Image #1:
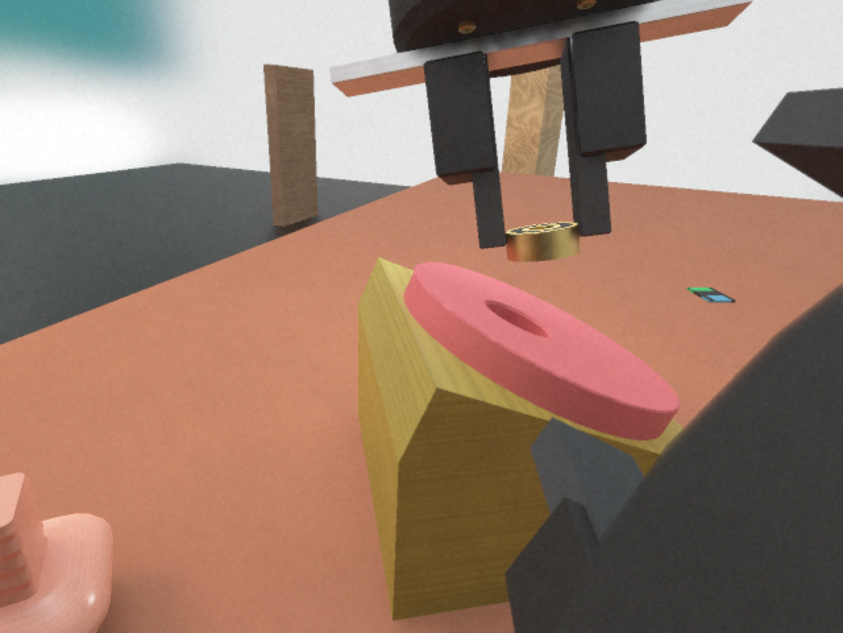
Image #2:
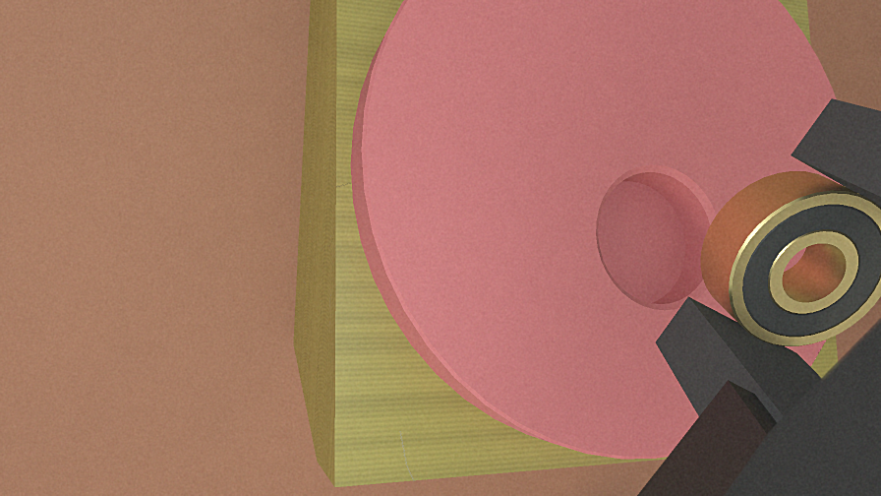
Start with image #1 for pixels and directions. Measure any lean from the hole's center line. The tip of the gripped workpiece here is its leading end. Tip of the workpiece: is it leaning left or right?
Right.
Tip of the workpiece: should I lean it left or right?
Left.
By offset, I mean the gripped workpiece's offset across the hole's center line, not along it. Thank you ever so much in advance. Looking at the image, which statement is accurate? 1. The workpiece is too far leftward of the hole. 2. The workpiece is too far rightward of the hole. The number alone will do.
1
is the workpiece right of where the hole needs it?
no
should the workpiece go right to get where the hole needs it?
yes
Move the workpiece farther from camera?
Yes
